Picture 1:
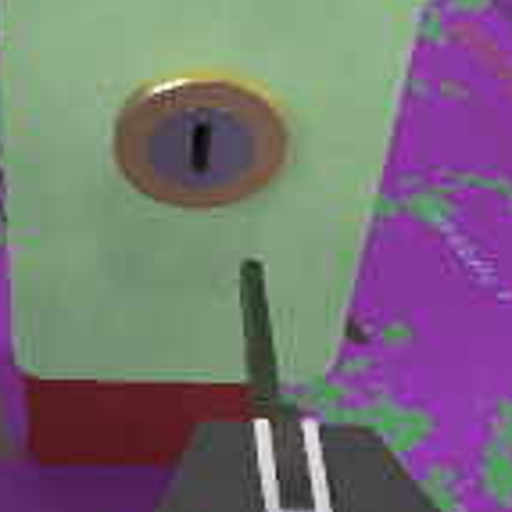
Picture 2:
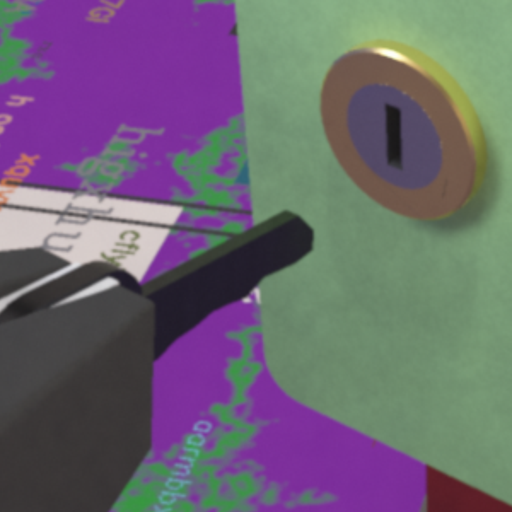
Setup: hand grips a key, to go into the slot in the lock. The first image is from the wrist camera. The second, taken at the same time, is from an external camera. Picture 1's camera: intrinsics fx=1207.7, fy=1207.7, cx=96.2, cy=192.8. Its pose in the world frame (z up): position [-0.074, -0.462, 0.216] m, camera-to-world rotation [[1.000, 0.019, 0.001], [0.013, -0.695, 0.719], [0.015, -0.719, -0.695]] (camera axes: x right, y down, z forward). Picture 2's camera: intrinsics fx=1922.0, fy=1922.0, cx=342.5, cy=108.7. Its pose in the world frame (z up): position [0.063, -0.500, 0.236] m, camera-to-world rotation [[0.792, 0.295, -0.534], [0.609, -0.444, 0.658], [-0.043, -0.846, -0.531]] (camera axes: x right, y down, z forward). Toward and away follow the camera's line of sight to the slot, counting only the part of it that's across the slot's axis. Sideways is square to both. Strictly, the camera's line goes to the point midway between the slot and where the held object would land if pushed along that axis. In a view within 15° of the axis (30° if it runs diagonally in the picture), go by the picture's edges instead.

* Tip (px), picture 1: (247, 273)
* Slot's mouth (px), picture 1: (201, 148)
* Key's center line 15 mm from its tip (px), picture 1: (258, 356)
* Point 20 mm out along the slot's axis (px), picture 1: (209, 255)
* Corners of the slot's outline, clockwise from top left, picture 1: (194, 122), (212, 123), (207, 173), (190, 173)
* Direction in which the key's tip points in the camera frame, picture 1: [0.02, -0.57, 0.82]
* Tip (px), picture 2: (307, 237)
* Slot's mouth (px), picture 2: (394, 136)
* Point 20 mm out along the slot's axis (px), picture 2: (294, 213)
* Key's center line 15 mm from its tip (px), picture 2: (221, 283)
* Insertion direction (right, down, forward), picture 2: [0.61, -0.44, 0.66]
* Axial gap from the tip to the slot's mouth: 23 mm
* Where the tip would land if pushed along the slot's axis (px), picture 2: (423, 145)
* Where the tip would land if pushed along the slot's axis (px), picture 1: (234, 147)

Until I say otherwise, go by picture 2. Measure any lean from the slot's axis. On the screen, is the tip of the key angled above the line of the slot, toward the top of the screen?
No

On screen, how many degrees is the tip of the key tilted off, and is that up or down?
7°, down

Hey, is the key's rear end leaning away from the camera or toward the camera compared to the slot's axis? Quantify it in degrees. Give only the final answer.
6 degrees toward

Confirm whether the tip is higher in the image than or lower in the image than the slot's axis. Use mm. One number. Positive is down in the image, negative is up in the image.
3

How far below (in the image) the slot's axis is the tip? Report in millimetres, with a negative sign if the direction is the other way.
3

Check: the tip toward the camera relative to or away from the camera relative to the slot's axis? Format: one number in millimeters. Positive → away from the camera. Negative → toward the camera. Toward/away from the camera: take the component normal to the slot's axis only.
-3

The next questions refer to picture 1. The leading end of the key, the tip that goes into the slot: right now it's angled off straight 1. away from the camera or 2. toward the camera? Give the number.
1

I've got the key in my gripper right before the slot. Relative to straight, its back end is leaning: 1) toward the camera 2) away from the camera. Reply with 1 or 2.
1
